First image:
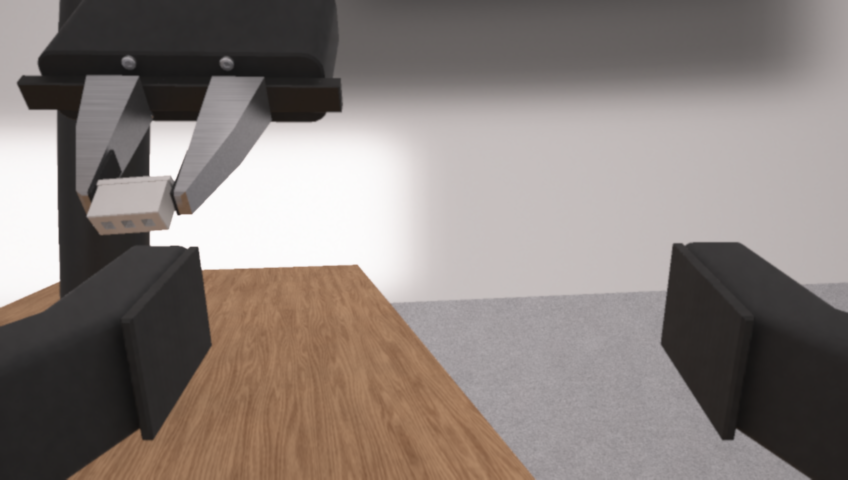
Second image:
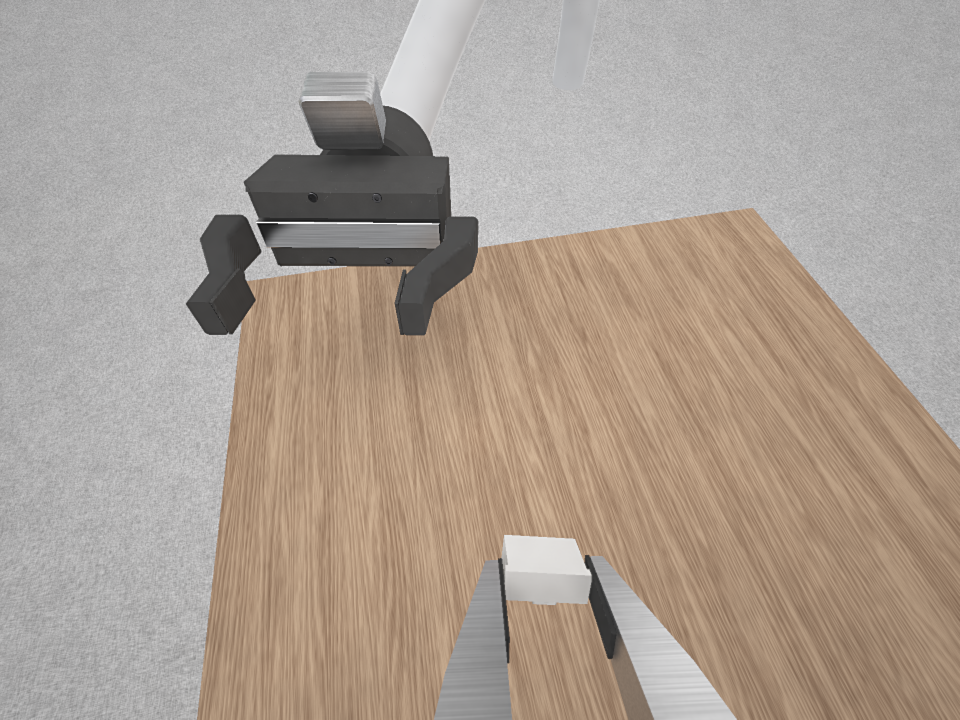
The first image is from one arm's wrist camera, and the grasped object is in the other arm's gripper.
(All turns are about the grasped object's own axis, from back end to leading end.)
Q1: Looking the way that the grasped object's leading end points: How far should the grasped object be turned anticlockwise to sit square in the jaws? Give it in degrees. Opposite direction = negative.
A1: +6
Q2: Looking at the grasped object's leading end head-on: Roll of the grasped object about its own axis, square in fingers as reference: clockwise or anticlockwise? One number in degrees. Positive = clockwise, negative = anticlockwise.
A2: -6
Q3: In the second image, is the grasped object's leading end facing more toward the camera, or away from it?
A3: away
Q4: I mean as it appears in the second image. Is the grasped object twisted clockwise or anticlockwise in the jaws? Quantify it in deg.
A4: clockwise, 6°
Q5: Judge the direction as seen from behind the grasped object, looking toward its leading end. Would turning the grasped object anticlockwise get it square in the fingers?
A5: yes
